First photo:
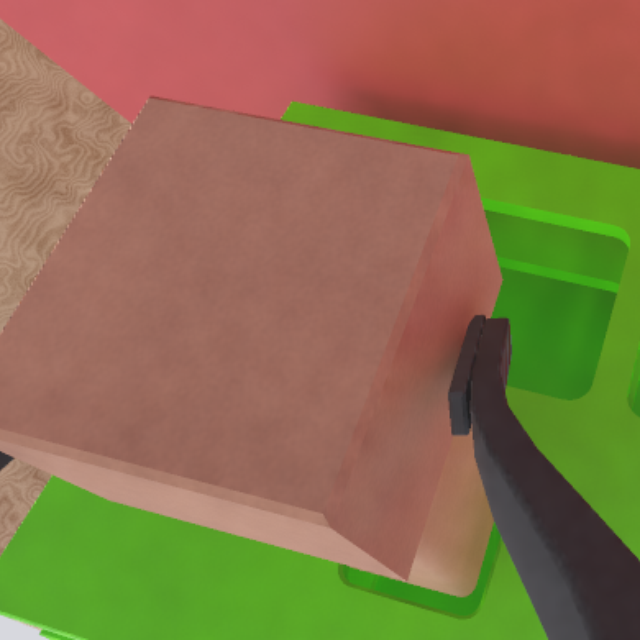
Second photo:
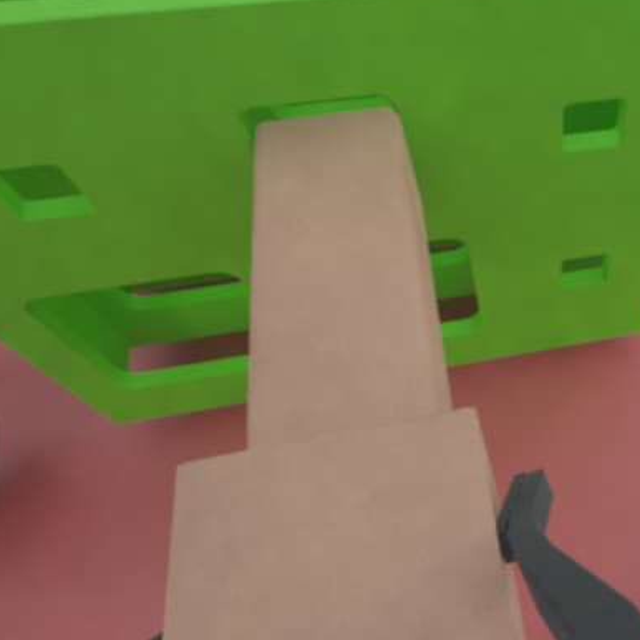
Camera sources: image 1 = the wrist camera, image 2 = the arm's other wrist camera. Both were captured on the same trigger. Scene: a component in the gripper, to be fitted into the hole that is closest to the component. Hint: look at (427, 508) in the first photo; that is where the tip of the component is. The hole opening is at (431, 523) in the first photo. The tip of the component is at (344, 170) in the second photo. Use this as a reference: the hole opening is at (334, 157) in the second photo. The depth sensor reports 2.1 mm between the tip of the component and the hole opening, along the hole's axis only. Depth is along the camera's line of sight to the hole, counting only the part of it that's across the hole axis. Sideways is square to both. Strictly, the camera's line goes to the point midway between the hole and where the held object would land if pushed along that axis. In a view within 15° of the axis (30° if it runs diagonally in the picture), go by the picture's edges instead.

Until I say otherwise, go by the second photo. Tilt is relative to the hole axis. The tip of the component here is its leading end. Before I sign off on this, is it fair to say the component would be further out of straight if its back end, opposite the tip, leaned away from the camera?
No

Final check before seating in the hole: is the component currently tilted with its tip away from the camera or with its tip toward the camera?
It is tilted with its tip 6.5° away from the camera.

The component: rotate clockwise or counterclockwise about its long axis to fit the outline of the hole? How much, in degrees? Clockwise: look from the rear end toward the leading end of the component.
clockwise, 0.9°

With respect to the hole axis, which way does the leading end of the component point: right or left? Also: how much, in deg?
right, 1.2°

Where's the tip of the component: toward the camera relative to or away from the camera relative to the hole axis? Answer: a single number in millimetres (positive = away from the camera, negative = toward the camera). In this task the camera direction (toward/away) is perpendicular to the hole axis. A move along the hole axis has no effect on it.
2.3

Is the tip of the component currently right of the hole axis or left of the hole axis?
right

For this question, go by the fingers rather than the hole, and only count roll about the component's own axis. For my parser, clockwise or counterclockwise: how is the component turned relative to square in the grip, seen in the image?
clockwise

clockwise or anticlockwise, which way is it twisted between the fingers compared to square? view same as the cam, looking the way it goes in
clockwise

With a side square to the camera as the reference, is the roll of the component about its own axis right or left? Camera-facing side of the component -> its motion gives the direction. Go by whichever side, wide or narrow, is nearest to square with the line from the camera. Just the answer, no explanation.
left

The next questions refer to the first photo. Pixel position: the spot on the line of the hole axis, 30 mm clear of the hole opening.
(412, 480)

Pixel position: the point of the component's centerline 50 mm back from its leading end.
(380, 455)

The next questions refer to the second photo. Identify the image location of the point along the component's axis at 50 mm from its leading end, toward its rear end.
(355, 319)

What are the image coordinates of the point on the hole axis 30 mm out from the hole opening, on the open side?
(343, 250)

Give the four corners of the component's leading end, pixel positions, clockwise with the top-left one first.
(250, 124), (396, 105), (423, 208), (299, 226)

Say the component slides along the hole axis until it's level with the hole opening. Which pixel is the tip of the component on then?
(344, 164)

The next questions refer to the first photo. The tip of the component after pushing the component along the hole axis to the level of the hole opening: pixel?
(428, 511)

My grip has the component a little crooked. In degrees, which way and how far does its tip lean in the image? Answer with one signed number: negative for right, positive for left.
-4.6°

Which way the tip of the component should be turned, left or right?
It should be turned to the left.

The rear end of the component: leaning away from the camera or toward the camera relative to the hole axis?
toward

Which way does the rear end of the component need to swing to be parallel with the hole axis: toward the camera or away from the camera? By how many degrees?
away, 4.7°
